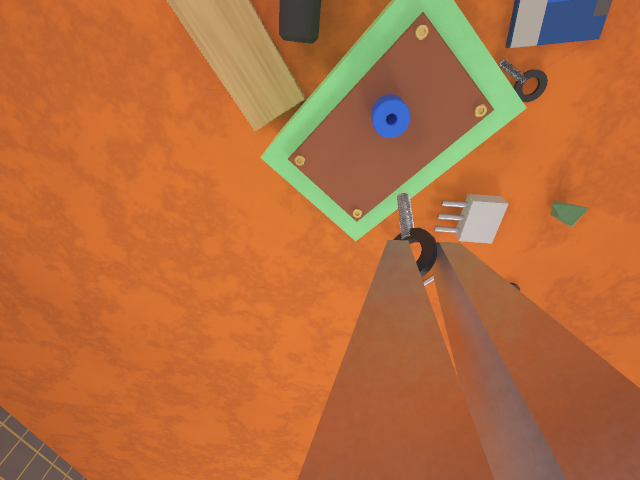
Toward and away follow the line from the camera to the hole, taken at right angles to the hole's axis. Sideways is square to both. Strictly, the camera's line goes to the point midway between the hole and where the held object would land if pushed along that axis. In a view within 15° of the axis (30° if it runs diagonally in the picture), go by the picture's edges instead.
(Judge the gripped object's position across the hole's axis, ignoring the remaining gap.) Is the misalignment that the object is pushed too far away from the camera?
Yes

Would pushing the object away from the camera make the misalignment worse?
Yes

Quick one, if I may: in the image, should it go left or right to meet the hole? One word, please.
right

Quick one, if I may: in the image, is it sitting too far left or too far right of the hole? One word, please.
left

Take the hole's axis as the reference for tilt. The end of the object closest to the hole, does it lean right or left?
It leans right.

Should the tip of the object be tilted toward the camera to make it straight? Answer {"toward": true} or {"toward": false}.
{"toward": false}

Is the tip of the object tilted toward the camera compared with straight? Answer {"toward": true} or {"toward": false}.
{"toward": true}

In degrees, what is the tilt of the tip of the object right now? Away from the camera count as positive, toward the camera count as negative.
-20°
